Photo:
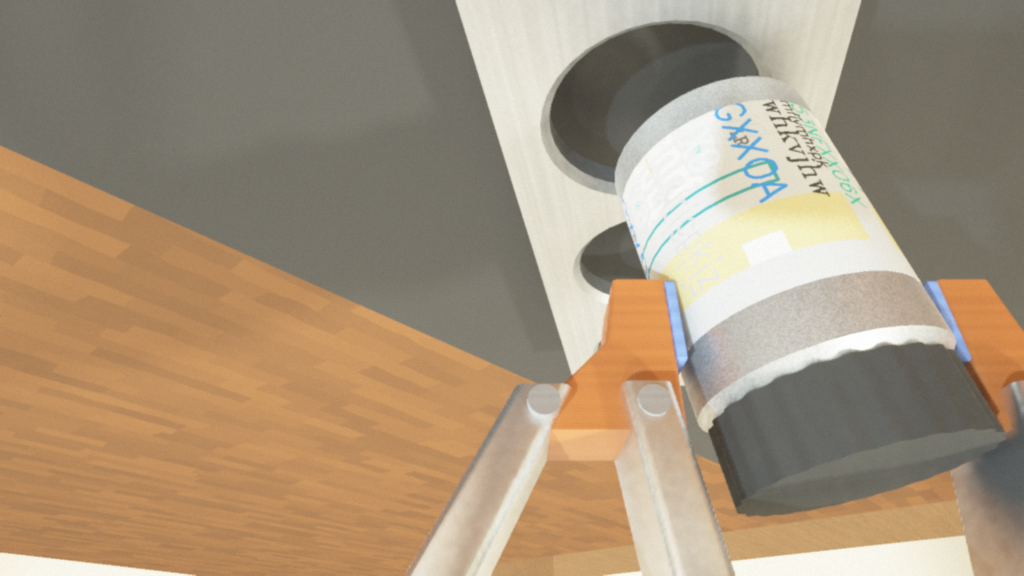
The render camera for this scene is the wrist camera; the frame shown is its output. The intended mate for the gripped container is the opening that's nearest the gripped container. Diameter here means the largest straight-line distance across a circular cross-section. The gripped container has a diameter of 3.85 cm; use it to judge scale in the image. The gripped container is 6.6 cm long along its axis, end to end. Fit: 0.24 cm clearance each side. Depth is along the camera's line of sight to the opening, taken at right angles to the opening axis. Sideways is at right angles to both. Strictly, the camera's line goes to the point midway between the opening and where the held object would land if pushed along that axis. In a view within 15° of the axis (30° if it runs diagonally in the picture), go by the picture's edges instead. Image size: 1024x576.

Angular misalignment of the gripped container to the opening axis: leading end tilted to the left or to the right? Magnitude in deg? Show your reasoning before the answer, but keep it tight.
Leading end at (706, 150)
50 mm back along its center line: (813, 375)
If it were straight, that would be at (758, 381)
The difference has a component of 56.3 px to the right
At about 6.84 px/mm, that's 56.3 / 6.84 = 8.2 mm
Its rear end leans asin(8.2 / 50) = 9° that way, so its leading end points to the left
Answer: left, 9 degrees
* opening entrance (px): (653, 121)
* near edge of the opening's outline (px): (633, 37)
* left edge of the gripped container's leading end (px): (623, 181)
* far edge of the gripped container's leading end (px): (713, 199)
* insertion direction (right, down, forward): [0.00, -0.84, 0.54]
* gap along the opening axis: 8.7 mm
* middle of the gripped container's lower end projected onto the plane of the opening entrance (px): (699, 119)
